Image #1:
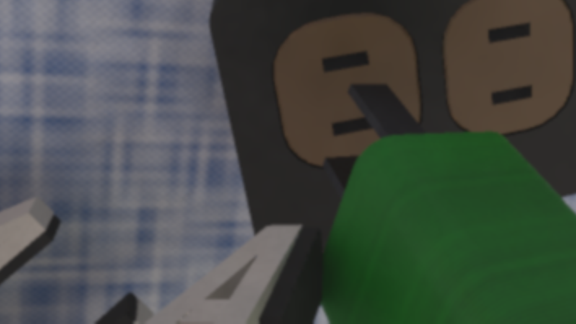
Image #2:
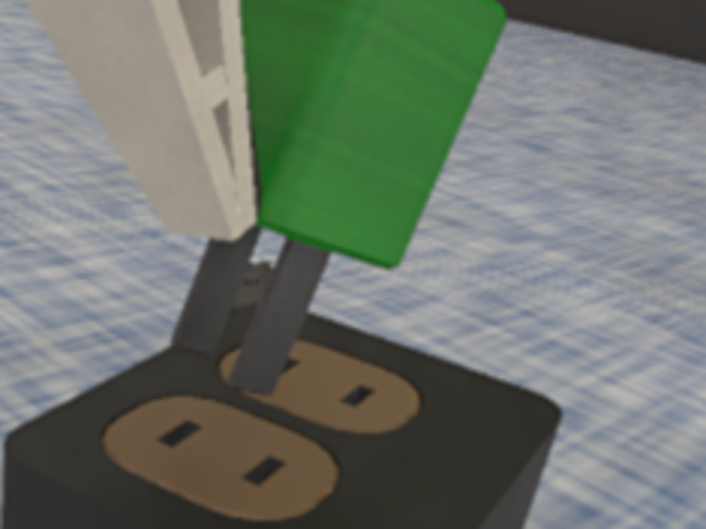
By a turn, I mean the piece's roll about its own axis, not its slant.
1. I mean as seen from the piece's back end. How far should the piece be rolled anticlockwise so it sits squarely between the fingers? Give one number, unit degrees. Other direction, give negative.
28.1

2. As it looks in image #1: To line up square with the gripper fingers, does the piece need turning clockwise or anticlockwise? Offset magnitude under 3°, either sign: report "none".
Anticlockwise

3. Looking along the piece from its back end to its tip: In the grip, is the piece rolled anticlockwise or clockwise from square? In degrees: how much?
28.1° clockwise
